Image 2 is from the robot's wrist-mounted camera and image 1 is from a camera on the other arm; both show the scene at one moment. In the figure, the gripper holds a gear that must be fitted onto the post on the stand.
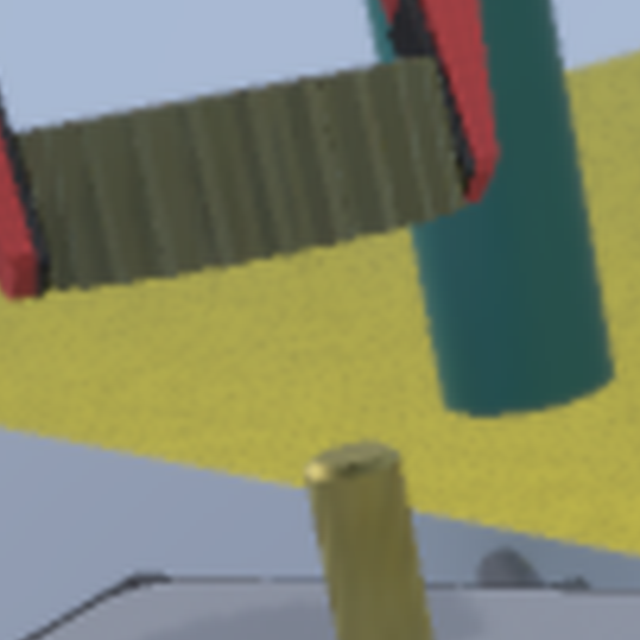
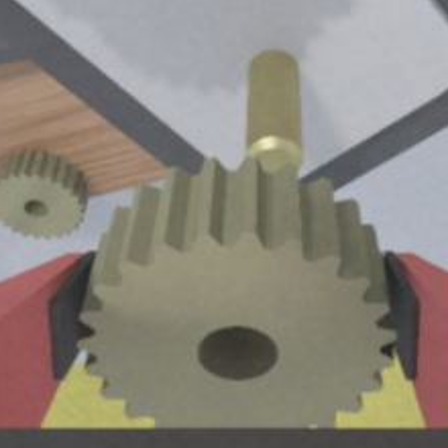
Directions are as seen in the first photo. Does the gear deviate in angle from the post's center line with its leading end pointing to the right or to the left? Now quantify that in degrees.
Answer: Right, 1 degree
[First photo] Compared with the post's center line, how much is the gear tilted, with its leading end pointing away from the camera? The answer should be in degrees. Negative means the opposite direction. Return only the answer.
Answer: -8
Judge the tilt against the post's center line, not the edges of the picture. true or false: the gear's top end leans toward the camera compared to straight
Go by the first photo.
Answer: false
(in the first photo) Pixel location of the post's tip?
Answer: (350, 453)
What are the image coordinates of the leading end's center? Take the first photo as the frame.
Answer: (260, 246)
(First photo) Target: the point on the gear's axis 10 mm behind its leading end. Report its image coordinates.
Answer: (237, 143)
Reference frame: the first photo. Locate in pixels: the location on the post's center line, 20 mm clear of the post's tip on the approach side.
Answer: (312, 258)
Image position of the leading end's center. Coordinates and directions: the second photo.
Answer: (240, 273)
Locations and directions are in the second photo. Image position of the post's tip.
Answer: (274, 164)
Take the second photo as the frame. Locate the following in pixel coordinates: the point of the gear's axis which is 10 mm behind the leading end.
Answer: (238, 325)
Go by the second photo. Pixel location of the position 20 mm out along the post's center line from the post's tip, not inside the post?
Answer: (274, 260)
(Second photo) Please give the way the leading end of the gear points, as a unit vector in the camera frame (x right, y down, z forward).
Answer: [0.00, -0.62, 0.79]
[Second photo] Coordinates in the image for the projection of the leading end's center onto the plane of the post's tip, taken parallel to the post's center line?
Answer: (244, 165)
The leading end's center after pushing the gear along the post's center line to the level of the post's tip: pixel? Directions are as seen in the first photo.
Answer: (303, 465)
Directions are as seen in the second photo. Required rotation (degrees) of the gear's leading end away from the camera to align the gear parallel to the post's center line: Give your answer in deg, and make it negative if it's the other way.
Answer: -8
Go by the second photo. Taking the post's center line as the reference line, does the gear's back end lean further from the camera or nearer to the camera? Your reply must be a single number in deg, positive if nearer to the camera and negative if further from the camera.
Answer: +8
